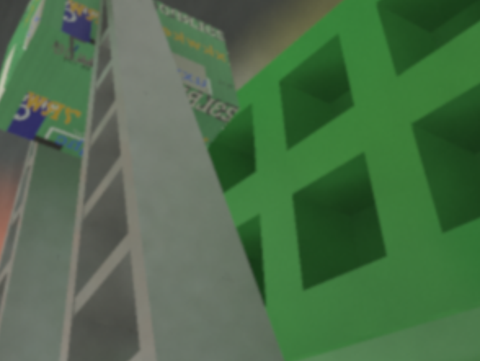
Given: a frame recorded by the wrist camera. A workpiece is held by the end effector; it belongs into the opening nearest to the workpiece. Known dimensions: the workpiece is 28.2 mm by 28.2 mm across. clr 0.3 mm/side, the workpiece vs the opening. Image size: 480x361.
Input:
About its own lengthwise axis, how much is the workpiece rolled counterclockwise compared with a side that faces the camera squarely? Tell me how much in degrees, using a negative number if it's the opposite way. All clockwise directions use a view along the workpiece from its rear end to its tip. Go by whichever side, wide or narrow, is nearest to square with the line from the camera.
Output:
-35
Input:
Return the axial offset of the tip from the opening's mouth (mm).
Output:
51 mm
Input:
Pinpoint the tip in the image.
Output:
(198, 109)
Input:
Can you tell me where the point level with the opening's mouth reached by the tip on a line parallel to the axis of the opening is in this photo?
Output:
(359, 175)
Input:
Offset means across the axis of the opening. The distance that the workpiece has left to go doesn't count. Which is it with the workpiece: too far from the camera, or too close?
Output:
Too close to the camera, 3 mm.
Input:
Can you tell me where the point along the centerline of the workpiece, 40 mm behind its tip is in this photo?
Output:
(40, 43)
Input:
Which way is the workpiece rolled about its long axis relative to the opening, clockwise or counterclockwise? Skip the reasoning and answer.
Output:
counterclockwise
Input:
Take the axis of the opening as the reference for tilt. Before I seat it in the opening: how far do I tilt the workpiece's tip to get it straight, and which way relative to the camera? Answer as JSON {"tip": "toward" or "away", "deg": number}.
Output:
{"tip": "away", "deg": 2}
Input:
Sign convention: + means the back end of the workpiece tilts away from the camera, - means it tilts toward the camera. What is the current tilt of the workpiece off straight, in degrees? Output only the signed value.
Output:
+2
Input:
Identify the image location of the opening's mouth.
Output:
(333, 221)
